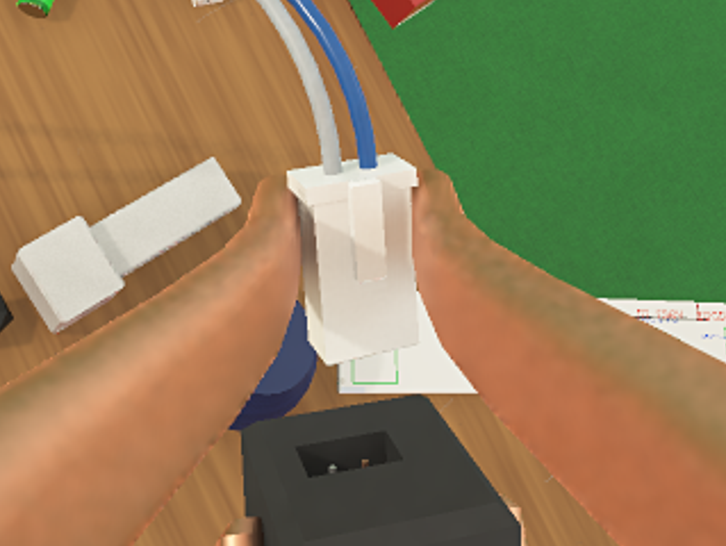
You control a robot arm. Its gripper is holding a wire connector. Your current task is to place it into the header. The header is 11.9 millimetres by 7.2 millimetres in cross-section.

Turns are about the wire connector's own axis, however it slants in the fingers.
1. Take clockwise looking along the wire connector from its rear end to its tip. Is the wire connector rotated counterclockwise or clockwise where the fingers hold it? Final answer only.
counterclockwise

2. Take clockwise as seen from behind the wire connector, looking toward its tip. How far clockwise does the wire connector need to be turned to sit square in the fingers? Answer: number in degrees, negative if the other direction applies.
19

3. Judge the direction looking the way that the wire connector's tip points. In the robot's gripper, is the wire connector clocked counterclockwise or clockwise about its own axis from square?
counterclockwise

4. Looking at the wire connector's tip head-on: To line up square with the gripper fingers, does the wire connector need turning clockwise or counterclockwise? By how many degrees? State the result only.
19° counterclockwise
